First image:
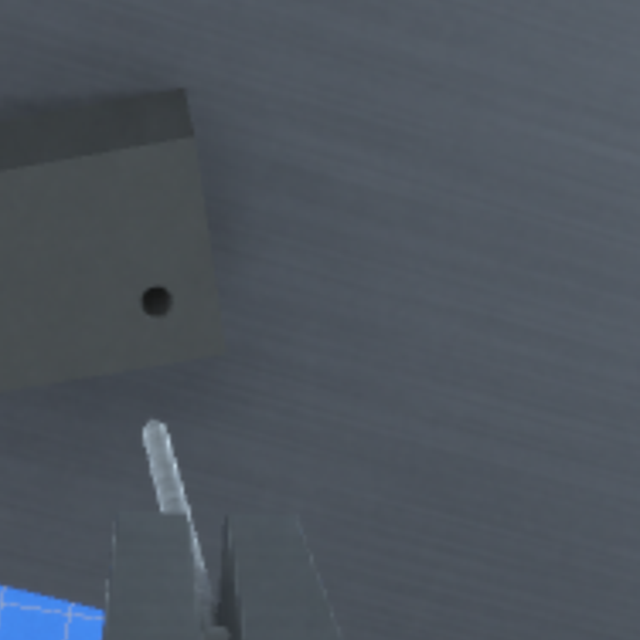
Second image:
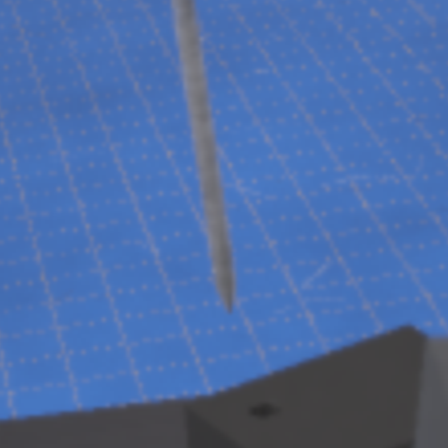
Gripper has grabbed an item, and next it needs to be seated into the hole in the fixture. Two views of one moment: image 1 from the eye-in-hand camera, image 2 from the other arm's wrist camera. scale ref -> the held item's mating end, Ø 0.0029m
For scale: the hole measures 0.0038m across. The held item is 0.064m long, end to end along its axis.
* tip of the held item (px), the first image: (151, 420)
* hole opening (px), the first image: (155, 303)
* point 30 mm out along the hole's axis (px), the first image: (164, 391)
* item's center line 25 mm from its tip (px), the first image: (171, 498)
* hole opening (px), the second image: (264, 408)
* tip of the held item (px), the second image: (230, 313)
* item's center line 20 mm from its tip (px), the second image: (209, 177)
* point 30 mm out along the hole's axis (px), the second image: (245, 193)
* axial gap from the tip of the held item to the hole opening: 8.5 mm
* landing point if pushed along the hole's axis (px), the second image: (235, 370)
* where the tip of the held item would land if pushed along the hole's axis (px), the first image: (149, 395)
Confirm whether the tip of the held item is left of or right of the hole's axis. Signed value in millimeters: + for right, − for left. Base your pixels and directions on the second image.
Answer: -3.4
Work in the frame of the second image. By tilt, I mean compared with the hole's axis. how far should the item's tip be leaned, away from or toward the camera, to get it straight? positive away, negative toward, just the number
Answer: -3°
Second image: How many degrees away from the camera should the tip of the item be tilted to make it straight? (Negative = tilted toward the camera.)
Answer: -3°
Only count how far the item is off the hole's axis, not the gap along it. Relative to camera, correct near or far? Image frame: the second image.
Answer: Near
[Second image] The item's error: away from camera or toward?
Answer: Away from the camera.
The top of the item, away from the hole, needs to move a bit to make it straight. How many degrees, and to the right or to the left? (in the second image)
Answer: 2° to the right
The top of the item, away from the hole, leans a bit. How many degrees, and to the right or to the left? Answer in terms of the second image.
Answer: 2° to the left
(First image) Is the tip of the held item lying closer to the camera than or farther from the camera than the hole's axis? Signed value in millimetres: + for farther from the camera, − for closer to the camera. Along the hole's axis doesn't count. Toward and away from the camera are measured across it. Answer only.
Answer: 11.8
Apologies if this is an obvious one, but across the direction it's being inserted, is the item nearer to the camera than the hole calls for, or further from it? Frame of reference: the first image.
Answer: further
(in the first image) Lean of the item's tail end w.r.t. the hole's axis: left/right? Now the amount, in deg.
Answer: 4° right
